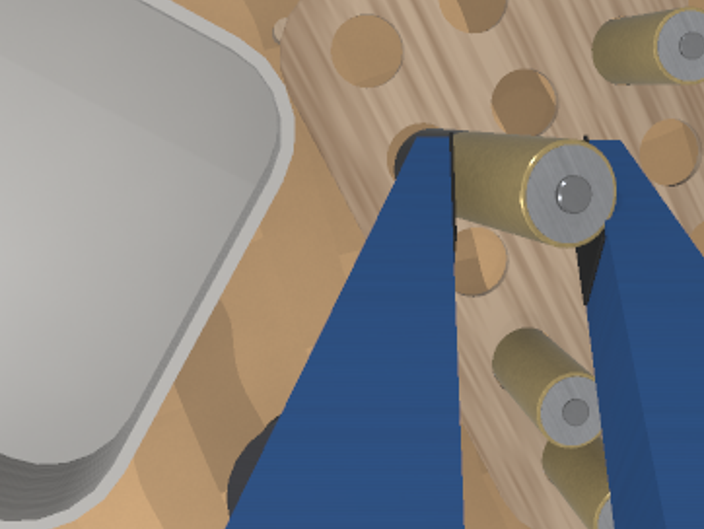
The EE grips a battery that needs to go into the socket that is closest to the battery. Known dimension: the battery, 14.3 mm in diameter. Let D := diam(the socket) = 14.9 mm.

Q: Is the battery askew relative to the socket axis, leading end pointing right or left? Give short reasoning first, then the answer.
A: Leading end at [431, 168]
50 mm back along its center line: [571, 194]
If it were straight, that would be at [505, 203]
The difference has a component of 67.4 px right
At about 7.48 px/mm, that's 67.4 / 7.48 = 9.0 mm
Its tail end leans asin(9.0 / 50) = 10° that way, so its leading end points left
Final answer: Left
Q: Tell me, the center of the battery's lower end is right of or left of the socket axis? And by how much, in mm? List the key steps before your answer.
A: Leading end at [431, 168], socket at [422, 158]
Gap along the axis ≈ 27.4 mm
Pushed straight in, it lands at [406, 156]
Its miss has a component of 16.2 px left
Scale that way ≈ 4.77 px/mm
Offset = 16.2 / 4.77 = 3.4 mm
Final answer: 3.4 mm left
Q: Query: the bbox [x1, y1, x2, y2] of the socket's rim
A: [386, 123, 457, 194]
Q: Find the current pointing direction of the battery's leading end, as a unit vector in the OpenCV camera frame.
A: [-0.38, -0.05, 0.92]
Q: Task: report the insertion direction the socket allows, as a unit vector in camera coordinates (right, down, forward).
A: [-0.21, -0.07, 0.98]
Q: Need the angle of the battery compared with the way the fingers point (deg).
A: 47
